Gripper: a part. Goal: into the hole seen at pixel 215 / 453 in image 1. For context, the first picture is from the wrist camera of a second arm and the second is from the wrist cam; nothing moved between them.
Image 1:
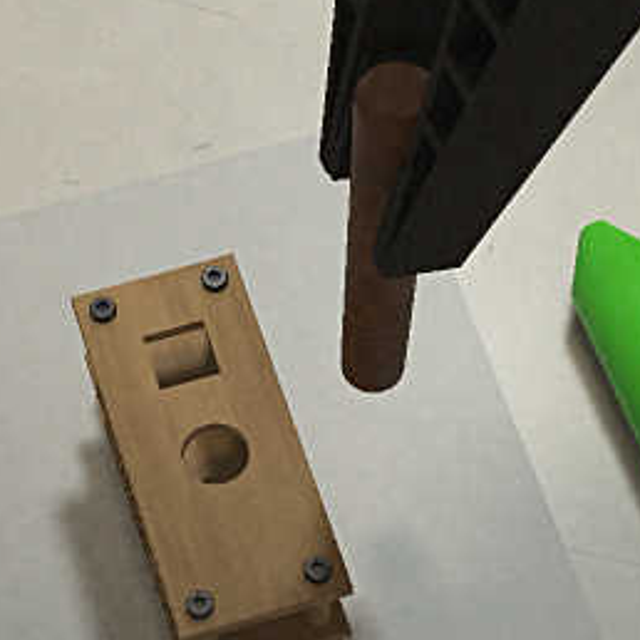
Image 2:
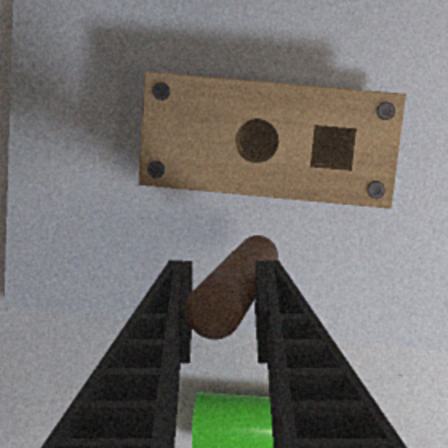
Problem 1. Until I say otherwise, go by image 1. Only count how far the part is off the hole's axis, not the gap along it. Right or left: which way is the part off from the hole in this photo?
It's off to the right.
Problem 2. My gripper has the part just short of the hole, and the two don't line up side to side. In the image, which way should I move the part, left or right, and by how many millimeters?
Left, 31.2 mm
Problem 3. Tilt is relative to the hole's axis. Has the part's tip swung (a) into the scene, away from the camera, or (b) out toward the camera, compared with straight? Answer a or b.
a
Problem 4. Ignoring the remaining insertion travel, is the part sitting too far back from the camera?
Yes.
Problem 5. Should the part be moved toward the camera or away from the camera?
toward the camera
